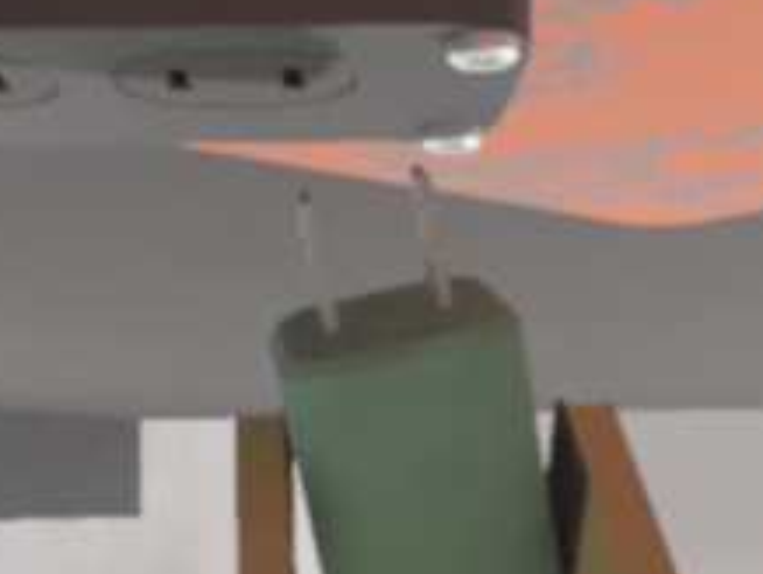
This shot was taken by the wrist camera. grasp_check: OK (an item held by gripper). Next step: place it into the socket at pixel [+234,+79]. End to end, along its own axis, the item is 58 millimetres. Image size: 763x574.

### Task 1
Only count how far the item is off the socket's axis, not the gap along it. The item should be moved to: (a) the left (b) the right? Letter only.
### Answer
a
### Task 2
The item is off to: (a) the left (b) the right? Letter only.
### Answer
b
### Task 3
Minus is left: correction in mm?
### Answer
-14 mm
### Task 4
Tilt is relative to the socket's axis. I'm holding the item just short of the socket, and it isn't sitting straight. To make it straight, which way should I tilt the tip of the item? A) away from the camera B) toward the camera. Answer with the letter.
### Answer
A
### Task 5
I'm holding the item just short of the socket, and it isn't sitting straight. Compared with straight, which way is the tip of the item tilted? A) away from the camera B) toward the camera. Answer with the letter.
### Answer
B
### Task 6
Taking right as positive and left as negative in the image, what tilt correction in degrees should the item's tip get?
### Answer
12°
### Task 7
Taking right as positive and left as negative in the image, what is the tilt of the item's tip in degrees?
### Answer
-12°
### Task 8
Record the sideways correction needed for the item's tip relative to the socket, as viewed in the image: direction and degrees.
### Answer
Right, 12°
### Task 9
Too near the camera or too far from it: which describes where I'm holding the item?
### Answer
Too near the camera.
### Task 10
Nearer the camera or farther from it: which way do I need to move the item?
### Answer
Farther from it.
